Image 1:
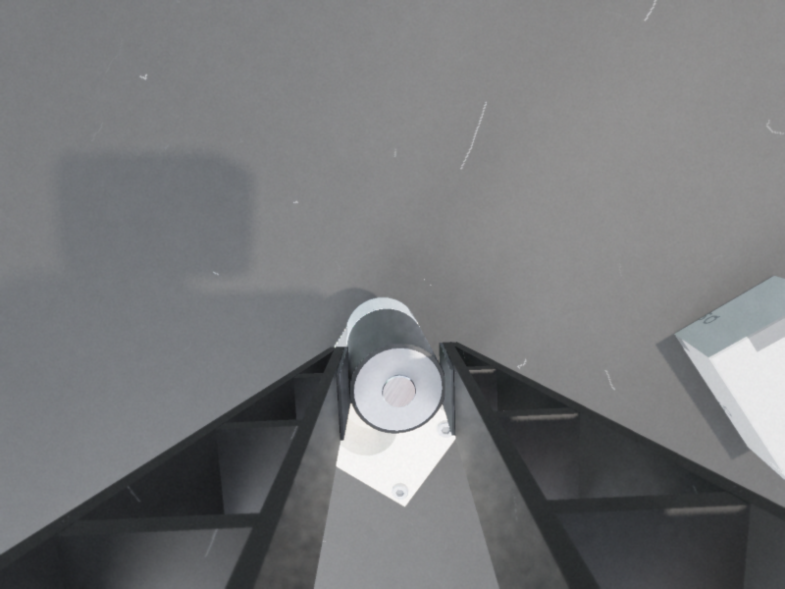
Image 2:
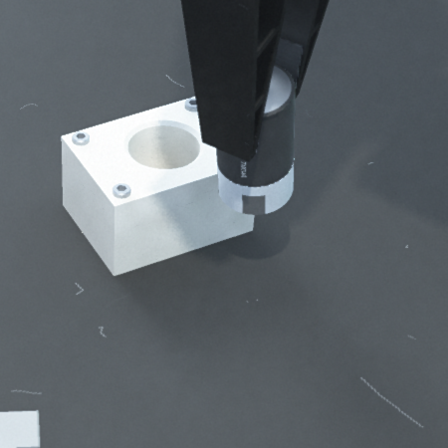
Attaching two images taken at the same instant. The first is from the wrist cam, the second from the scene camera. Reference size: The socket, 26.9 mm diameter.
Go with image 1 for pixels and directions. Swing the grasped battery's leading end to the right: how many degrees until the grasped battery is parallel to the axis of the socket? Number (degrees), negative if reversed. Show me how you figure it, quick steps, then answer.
Leading end at (381, 332)
50 mm back along its center line: (398, 390)
If it were straight, that would be at (360, 393)
The difference has a component of 35.7 px to the right
At about 3.77 px/mm, that's 35.7 / 3.77 = 9.5 mm
Its rear end leans asin(9.5 / 50) = 11° that way, so its leading end points to the left
So: 11
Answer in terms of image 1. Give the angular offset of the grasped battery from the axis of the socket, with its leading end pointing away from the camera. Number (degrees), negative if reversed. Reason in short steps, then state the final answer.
Leading end at (381, 332)
50 mm back along its center line: (398, 390)
If it were straight, that would be at (360, 393)
The difference has a component of 12.6 px nearer to the camera
At about 3.44 px/mm, that's 12.6 / 3.44 = 3.7 mm
Its rear end leans asin(3.7 / 50) = 4° that way, so its leading end points further from the camera
So: 4
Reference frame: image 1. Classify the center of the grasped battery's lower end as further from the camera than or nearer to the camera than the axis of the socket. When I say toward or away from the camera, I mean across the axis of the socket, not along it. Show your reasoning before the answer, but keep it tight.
Image 1: leading end at (381, 332), socket at (363, 427)
Image 2: leading end at (255, 186), socket at (164, 144)
Let g be the gap along the axis, d the offset away from image 1's camera, and s the offset to the right in image 1
s ≈ -4.4 mm
In image 1 it looks -34.1 mm out along the axis: 0.52 g + 0.86 d + 0.02 s = -34.1
In image 2 it looks -13.8 mm out along the axis: 0.79 g + 0.44 d - 0.43 s = -13.8
Solving: g = 3.3 mm, d = -41.5 mm
So: Nearer
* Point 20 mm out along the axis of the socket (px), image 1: (355, 457)
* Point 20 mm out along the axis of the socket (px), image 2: (165, 100)
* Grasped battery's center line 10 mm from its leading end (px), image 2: (255, 168)
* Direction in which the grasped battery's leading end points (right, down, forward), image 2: [0.17, 0.63, 0.76]
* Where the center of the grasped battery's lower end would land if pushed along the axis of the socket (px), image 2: (254, 194)
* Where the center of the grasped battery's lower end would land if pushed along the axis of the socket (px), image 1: (383, 328)
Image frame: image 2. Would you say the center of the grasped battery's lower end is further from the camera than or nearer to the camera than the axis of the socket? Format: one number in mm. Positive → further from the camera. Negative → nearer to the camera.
-25.9
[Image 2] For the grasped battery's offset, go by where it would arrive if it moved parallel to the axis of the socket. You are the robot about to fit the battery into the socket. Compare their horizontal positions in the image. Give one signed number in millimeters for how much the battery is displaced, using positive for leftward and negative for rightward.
-33.4 mm
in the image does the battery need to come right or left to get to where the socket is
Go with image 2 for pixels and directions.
left
